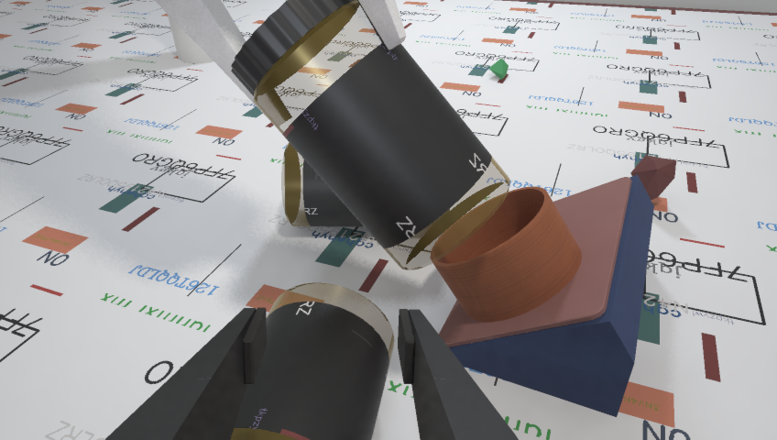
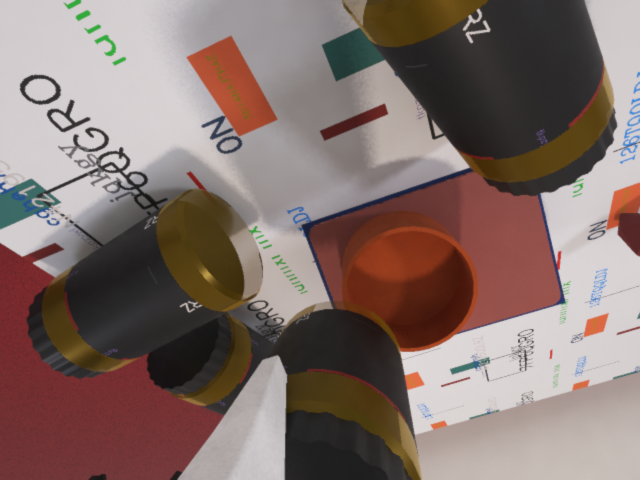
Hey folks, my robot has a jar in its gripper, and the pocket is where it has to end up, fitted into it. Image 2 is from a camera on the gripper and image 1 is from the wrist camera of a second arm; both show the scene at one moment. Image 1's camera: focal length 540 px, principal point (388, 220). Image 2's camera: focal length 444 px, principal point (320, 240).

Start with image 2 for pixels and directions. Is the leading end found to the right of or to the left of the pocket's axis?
Left
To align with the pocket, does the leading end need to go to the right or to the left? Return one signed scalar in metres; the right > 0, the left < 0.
+0.039
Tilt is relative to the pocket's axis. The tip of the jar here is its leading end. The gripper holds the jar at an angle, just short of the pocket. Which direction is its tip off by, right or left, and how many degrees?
Right, 2.5 degrees
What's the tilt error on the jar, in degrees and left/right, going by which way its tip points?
2.5° right
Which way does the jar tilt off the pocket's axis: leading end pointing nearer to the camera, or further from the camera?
Further
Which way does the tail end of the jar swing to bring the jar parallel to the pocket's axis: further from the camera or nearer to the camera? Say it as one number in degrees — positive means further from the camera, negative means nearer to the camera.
+7.9
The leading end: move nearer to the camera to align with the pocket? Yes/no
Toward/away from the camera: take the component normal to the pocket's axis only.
Yes
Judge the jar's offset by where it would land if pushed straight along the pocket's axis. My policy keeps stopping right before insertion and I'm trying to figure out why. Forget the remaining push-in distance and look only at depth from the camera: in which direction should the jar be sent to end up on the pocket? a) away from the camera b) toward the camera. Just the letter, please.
b
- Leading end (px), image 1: (455, 225)
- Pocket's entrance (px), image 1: (486, 224)
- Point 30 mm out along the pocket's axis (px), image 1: (456, 175)
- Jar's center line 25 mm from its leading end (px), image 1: (417, 180)
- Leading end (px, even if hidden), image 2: (337, 360)
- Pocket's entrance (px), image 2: (409, 292)
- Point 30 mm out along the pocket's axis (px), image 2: (419, 319)
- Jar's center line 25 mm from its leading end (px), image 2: (333, 386)
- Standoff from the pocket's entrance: 0.022 m
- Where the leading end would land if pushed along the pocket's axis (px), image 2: (337, 337)
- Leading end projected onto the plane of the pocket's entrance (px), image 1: (482, 266)
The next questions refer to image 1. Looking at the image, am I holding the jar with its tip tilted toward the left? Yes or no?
No
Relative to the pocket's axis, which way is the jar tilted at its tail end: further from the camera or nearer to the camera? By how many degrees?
3.5° further
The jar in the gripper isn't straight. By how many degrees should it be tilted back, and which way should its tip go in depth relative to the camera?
3.5°, tip away from the camera
